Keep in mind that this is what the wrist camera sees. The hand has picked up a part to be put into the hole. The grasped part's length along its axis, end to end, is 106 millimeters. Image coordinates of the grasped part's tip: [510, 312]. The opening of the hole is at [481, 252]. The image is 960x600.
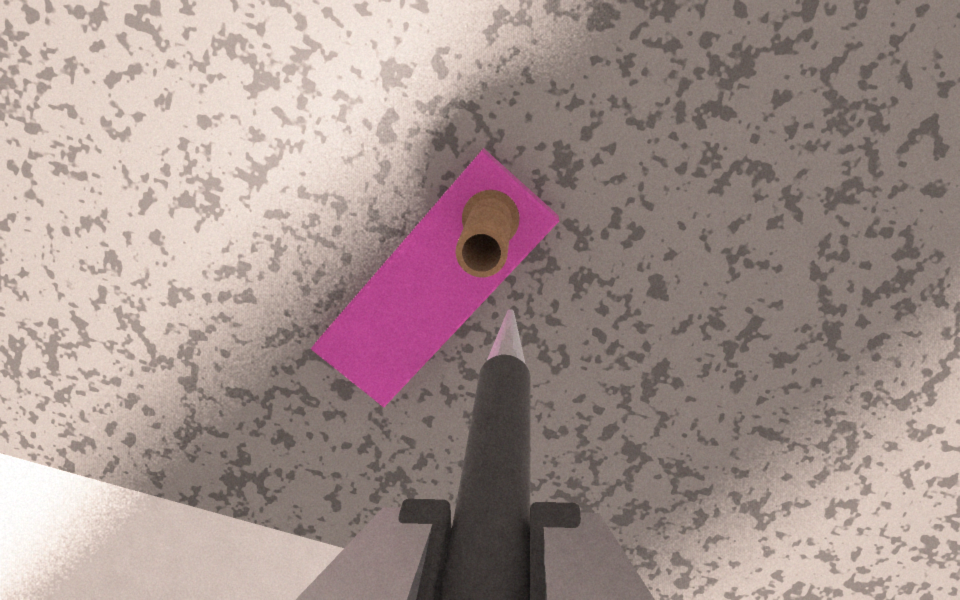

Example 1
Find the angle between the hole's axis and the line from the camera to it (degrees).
15
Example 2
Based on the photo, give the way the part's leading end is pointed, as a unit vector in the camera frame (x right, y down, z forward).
[0.07, -0.30, 0.95]
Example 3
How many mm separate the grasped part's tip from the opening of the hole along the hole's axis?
Can't tell exactly from nearly end-on: probably 0 to 13 mm. A side view would settle it.
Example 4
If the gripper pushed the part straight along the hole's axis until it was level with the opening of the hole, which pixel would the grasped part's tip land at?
[510, 312]
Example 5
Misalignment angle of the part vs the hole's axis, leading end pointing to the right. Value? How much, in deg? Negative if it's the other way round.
0
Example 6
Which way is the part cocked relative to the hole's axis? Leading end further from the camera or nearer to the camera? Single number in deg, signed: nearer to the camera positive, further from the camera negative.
-1
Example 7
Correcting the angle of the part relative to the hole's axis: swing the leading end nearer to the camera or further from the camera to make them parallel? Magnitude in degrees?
1 deg nearer
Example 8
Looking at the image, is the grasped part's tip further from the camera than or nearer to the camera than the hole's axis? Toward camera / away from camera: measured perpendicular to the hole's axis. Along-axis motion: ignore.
Further
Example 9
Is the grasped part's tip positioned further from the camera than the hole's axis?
Yes
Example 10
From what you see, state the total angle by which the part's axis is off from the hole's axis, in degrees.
1
